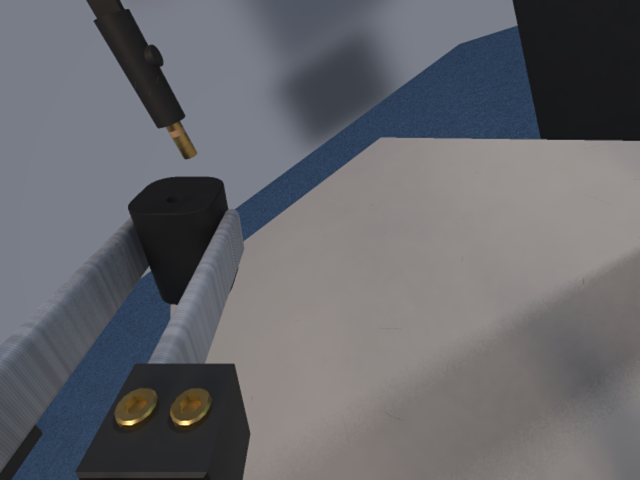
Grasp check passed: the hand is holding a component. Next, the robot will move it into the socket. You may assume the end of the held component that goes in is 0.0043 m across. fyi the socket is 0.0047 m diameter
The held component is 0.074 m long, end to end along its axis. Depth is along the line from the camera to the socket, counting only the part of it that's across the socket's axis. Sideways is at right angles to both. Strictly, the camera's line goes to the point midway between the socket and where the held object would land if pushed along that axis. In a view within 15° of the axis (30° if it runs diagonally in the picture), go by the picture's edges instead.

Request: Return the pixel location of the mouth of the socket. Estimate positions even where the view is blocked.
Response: [174, 199]
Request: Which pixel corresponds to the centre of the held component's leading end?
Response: [190, 155]
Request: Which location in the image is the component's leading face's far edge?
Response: [190, 153]
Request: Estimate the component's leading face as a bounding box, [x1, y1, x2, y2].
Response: [184, 152, 197, 159]
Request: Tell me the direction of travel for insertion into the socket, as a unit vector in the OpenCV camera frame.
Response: [0.00, 0.83, 0.56]
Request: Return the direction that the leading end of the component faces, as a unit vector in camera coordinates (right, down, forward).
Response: [0.27, 0.75, 0.61]
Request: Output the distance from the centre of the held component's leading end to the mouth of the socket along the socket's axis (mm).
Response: 11.7
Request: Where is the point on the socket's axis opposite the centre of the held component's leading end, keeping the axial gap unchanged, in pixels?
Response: [164, 162]
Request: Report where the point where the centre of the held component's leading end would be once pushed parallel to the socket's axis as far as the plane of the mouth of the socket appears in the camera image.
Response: [198, 191]
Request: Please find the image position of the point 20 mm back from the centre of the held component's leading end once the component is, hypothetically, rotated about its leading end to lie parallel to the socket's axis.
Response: [174, 82]
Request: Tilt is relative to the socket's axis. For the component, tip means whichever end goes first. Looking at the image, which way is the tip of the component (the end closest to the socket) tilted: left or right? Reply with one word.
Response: right
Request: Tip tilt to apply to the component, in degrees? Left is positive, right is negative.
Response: +16°
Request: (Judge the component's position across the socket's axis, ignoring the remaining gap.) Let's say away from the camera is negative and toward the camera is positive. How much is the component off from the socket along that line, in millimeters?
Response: -2.4 mm
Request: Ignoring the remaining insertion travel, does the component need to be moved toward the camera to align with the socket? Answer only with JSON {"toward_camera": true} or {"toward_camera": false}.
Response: {"toward_camera": true}
